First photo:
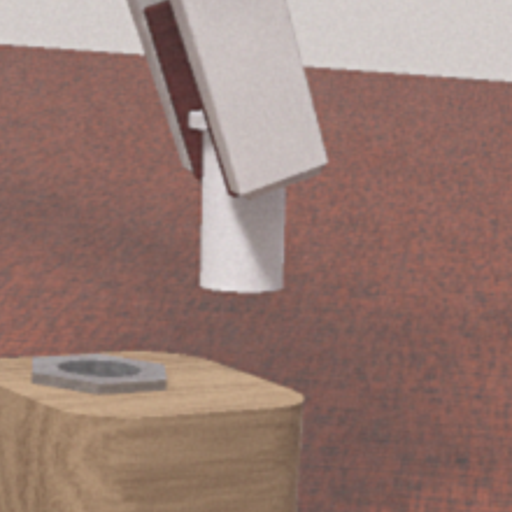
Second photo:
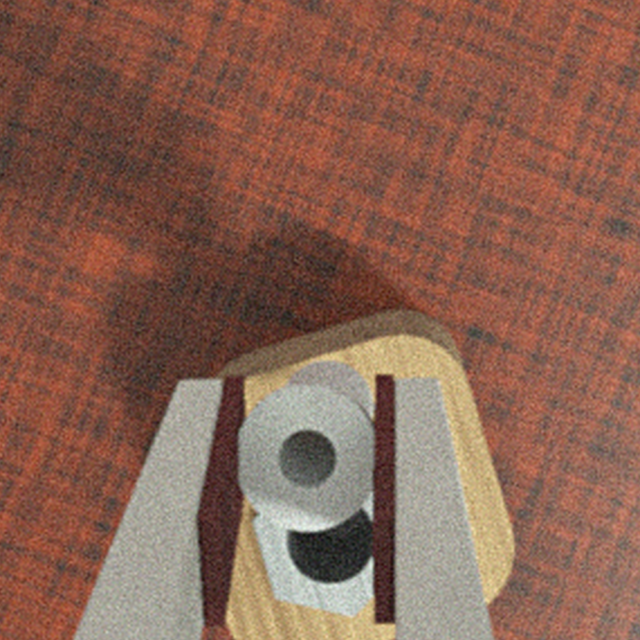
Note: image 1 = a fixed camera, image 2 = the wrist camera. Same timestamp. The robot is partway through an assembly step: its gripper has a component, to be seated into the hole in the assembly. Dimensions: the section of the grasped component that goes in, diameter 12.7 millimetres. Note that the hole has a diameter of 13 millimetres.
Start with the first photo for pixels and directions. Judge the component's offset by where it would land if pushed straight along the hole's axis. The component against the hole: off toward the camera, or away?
away

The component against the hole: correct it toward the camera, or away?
toward the camera

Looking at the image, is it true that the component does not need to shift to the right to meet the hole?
Yes
